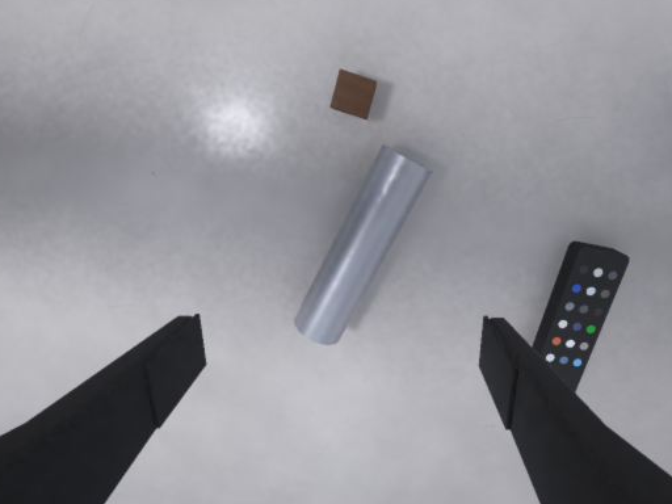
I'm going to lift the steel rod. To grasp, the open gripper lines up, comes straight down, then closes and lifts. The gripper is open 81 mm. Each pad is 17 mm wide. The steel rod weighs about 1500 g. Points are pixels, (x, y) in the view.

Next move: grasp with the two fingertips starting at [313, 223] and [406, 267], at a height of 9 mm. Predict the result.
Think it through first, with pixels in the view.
Way in: clear.
The fingers overlap it by 31 mm from their tips.
Width at the pads: 40 mm
Once gripped, the pads press on it head-on.
Weight: about 1500 g
Center of mass: [359, 248], 1 mm horizontally from the middle of where it's gripped
The pads can hold that.
Answer: It's held firmly, and lifts cleanly.
